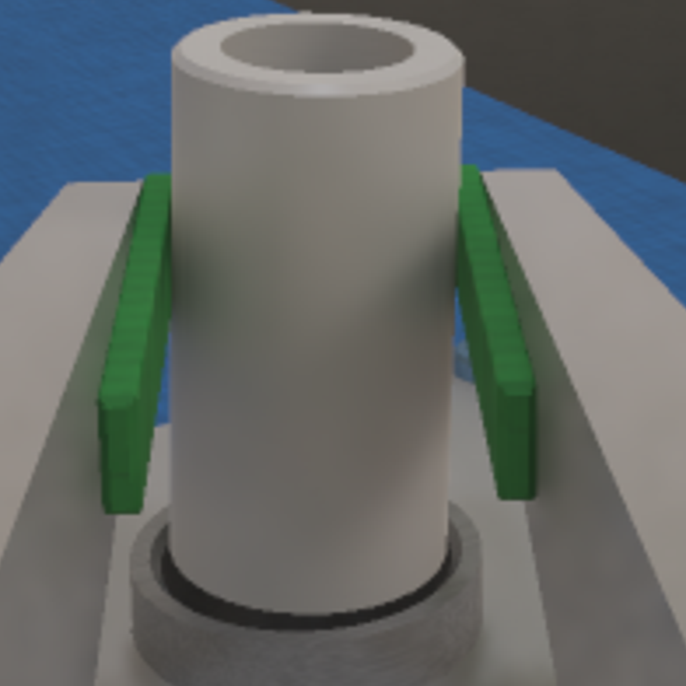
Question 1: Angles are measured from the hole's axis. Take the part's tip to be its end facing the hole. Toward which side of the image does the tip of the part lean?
Left
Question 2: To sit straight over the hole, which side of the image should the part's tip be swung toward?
Right
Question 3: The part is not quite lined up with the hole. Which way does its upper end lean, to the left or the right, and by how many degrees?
To the right, 2°
